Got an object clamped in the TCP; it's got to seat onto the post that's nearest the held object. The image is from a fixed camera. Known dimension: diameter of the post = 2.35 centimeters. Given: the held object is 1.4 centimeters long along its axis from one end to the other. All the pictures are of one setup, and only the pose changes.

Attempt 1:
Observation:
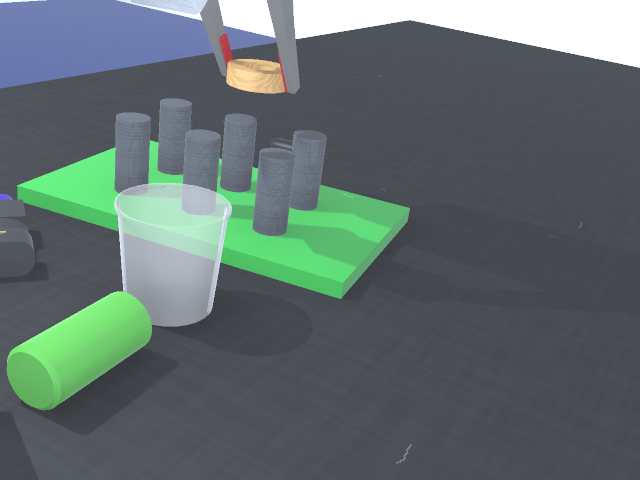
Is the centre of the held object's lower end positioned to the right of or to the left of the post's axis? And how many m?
Right, 0.0098 m
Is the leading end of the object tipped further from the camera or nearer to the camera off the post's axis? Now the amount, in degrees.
0 degrees

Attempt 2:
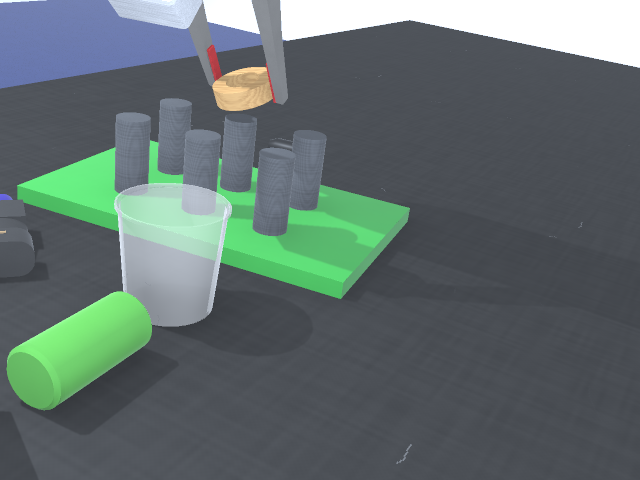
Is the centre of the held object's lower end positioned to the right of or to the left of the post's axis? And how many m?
Right, 0.0033 m
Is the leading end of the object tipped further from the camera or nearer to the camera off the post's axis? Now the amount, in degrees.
Further, 9 degrees

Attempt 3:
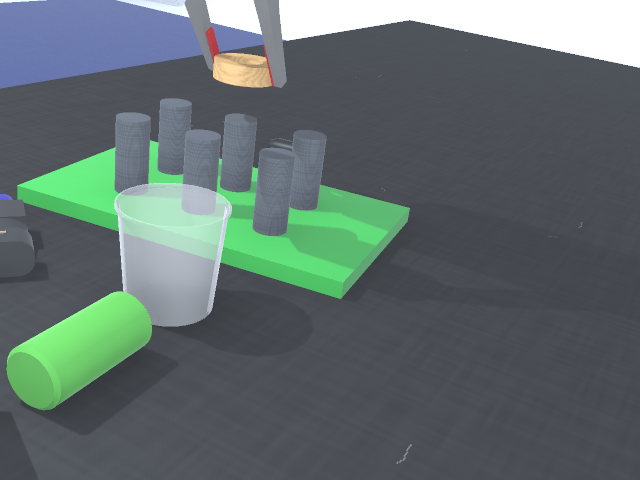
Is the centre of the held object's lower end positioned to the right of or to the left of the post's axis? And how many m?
0.0000 m
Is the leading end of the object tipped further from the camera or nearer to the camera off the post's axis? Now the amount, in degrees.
0 degrees

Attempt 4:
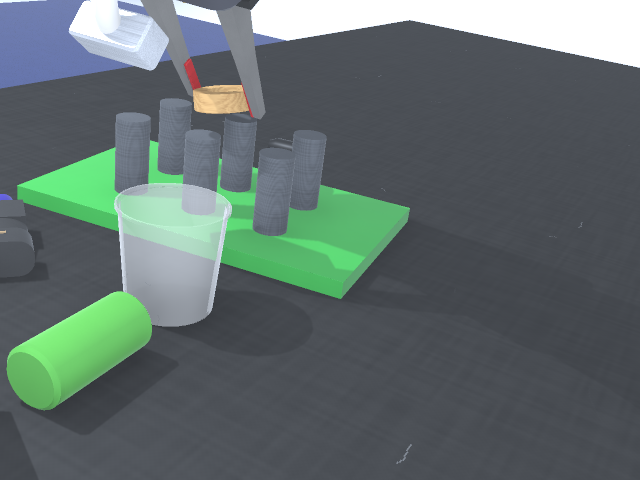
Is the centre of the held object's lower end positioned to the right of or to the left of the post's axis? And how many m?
Left, 0.0118 m
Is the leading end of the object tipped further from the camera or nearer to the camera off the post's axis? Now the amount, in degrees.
Nearer, 6 degrees
